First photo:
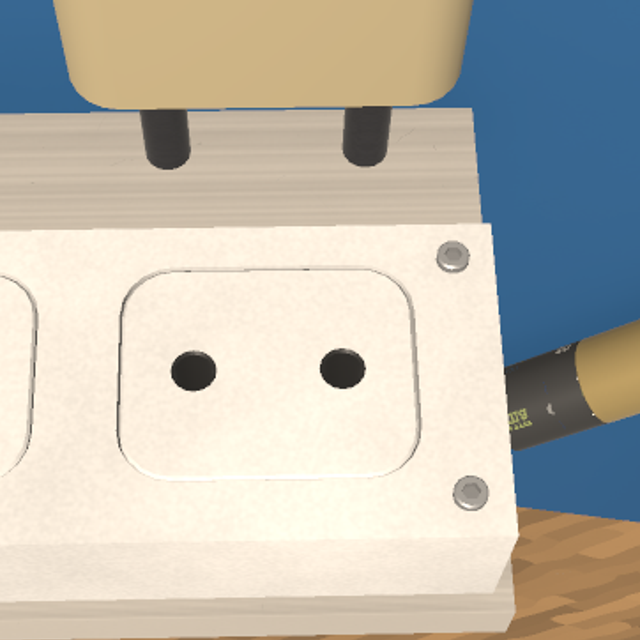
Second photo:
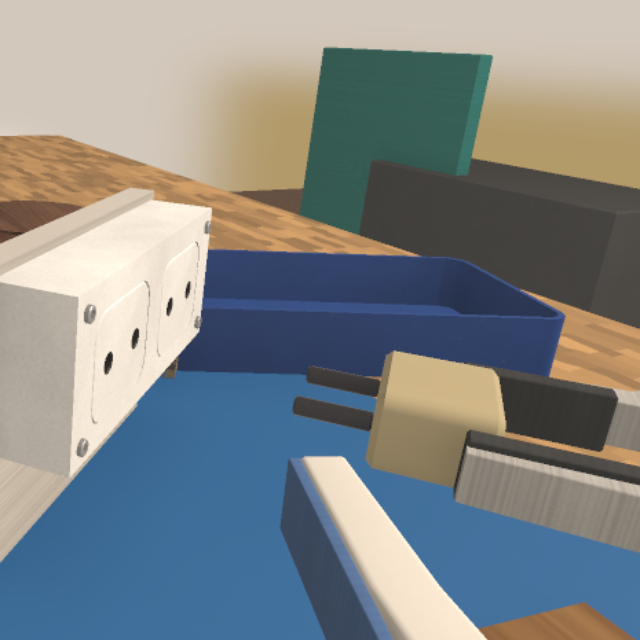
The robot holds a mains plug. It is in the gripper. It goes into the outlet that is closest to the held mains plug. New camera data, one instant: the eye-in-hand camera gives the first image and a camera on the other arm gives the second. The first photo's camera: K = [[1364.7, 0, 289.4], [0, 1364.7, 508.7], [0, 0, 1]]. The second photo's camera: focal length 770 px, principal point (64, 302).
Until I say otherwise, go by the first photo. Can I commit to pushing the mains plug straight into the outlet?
Yes. It's lined up and straight, so guide it straight in.
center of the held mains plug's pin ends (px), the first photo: (266, 153)
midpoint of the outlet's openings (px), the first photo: (268, 369)
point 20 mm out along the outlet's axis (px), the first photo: (266, 287)
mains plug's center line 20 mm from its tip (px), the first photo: (264, 5)
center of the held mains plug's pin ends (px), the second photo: (300, 388)
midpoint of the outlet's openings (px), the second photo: (122, 350)
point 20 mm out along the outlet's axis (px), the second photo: (197, 366)
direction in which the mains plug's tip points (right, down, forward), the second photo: [-0.90, -0.18, 0.39]
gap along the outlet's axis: 44.9 mm
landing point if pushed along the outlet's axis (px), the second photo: (122, 350)
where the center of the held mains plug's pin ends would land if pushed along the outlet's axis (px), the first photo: (270, 370)
